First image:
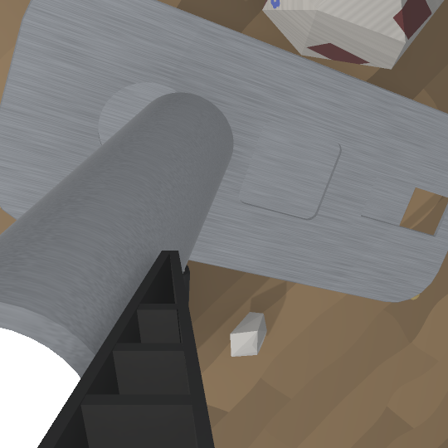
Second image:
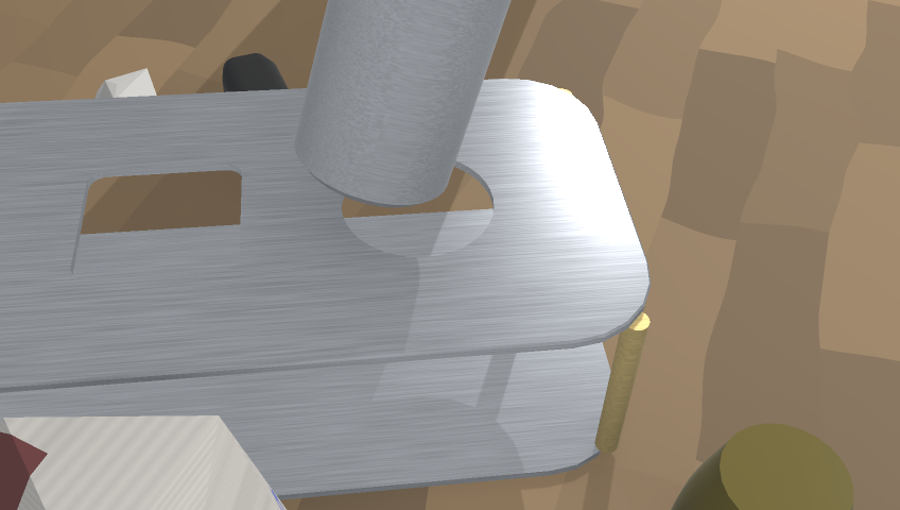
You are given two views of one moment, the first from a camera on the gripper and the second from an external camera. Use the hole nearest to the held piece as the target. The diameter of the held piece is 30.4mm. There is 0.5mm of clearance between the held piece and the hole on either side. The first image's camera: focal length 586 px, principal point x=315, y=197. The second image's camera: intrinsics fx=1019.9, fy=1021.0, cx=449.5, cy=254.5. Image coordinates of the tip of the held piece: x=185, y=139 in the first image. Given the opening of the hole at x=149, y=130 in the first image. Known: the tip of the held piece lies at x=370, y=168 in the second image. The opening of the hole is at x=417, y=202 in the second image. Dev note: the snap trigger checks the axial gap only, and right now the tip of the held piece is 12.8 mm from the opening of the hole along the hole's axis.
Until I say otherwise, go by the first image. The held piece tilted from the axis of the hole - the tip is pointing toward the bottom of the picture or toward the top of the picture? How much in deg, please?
2° up

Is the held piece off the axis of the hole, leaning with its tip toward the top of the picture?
Yes

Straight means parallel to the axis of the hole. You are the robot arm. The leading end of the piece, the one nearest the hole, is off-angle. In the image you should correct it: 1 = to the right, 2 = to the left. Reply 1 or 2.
2

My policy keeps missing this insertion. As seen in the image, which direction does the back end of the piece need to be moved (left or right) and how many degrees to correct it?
Right, 18 degrees
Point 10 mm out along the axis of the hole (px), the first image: x=151, y=138
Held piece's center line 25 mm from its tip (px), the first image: x=166, y=165
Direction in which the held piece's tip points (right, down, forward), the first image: [0.00, -0.38, 0.93]
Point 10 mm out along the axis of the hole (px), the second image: x=418, y=165
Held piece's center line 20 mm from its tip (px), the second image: x=396, y=76
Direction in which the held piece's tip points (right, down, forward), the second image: [-0.29, 0.79, 0.54]
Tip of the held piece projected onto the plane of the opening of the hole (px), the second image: x=371, y=216
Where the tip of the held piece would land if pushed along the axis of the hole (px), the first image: x=181, y=130

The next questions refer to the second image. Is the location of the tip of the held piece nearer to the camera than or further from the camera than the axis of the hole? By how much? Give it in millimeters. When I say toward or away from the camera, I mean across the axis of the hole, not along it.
4 mm nearer

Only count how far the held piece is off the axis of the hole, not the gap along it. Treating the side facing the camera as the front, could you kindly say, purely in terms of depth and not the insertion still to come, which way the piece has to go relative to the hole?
Toward the back
